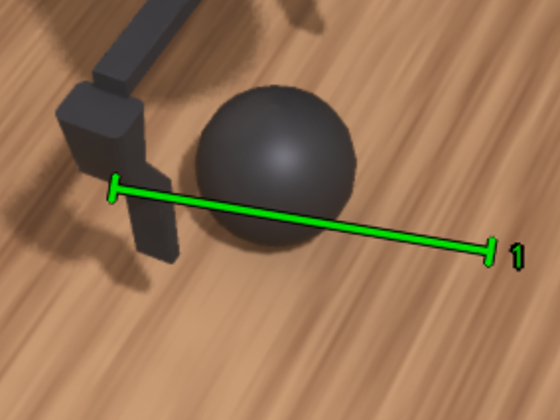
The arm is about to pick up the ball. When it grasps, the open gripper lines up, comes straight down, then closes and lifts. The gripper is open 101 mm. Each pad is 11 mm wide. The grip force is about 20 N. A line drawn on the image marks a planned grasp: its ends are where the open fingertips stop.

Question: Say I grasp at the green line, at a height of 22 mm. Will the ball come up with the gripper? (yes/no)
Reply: no
